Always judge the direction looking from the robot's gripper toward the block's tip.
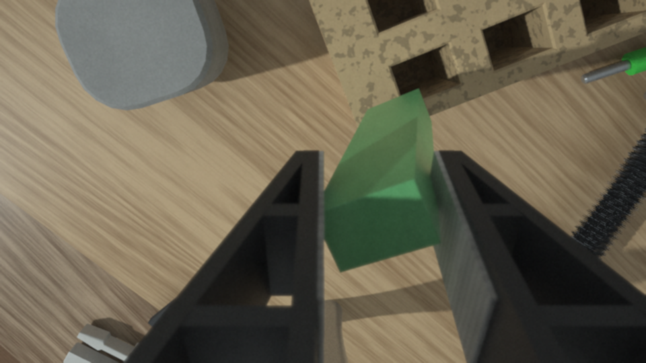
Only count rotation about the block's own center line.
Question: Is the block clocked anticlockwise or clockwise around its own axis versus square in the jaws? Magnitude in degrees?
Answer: Anticlockwise, 24.6°
